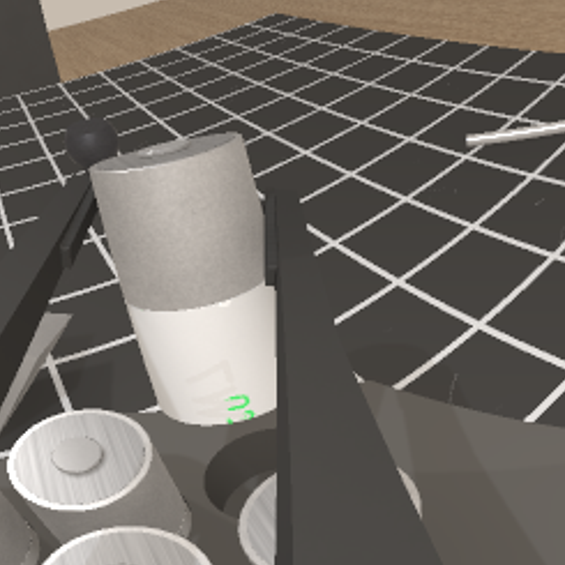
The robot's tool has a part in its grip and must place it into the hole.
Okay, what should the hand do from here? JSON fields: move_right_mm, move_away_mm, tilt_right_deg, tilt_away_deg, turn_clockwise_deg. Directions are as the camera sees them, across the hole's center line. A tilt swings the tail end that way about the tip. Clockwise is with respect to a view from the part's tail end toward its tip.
{"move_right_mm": 1.4, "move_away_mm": -0.3, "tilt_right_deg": -1, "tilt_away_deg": -18, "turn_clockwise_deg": 0}
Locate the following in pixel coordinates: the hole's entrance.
(269, 473)
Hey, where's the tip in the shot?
(232, 387)
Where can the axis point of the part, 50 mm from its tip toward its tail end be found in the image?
(177, 198)
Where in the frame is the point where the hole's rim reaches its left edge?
(204, 489)
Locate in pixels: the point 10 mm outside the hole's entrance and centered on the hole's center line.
(263, 455)
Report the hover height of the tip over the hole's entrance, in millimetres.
43.1 mm
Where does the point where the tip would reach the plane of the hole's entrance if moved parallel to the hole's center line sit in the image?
(264, 473)
